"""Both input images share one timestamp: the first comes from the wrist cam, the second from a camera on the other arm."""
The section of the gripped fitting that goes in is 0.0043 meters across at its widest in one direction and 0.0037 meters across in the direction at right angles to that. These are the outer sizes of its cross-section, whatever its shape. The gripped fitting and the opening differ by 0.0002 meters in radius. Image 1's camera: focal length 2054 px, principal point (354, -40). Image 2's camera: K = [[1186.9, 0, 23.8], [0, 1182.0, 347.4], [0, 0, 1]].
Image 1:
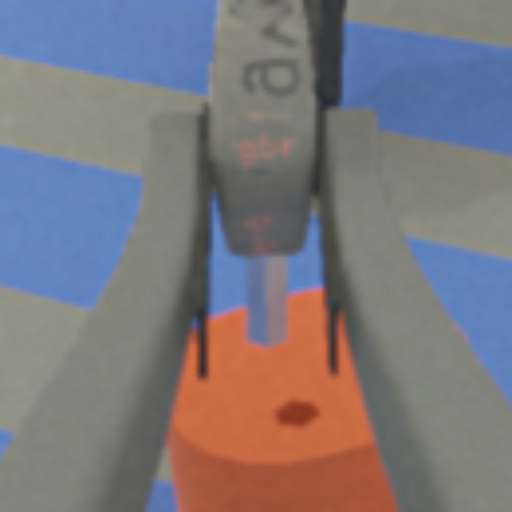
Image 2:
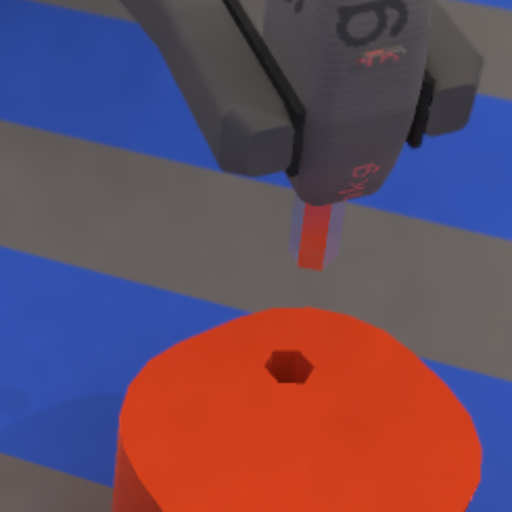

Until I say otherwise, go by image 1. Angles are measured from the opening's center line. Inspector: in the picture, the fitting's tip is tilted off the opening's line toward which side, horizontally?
Left

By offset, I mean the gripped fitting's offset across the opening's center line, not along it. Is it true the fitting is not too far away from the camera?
Yes

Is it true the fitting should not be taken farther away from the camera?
No

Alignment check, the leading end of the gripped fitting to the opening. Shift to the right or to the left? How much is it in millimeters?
1.8 mm right

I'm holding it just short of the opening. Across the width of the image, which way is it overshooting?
To the left.

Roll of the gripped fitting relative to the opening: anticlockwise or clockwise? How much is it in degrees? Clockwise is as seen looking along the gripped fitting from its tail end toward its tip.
15° clockwise

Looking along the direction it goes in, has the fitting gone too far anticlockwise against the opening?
No
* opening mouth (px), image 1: (297, 413)
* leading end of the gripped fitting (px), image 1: (267, 336)
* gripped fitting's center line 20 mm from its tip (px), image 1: (263, 138)
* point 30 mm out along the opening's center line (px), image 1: (262, 133)
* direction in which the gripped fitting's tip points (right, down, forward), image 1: [0.00, 0.93, 0.36]
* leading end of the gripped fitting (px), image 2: (312, 254)
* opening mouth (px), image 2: (289, 366)
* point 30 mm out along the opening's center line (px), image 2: (353, 104)
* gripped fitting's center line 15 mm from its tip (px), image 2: (330, 123)
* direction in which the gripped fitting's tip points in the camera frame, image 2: [0.09, 0.63, 0.77]
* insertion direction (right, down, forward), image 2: [0.01, 0.67, 0.74]
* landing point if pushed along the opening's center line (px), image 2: (292, 338)
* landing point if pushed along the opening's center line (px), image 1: (280, 436)

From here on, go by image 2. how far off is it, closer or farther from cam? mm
farther, 3.7 mm

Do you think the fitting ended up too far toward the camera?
No

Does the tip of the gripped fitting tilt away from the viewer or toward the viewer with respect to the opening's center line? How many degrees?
4° away

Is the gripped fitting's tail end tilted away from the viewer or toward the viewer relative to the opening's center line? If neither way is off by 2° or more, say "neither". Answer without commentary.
toward
